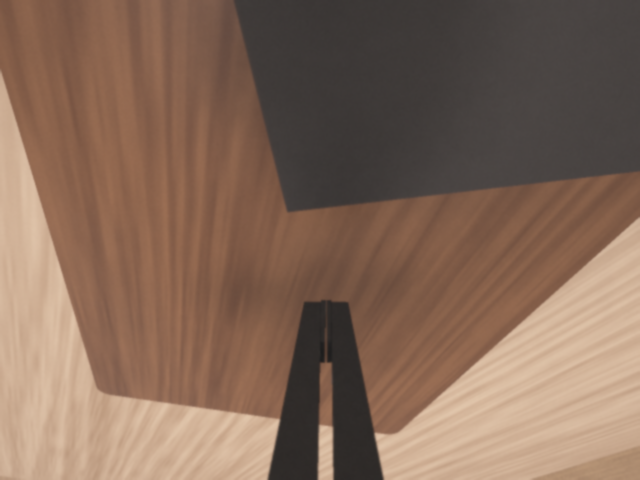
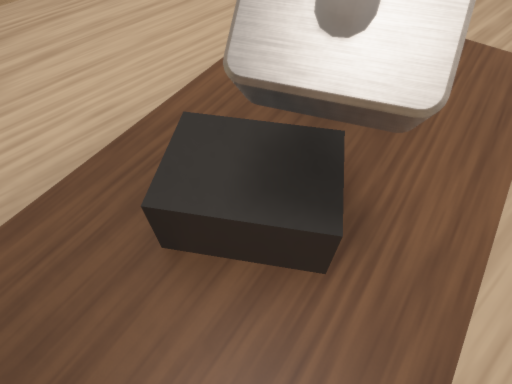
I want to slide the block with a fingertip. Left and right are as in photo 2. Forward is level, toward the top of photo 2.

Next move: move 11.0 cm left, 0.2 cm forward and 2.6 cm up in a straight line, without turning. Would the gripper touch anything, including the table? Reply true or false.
false
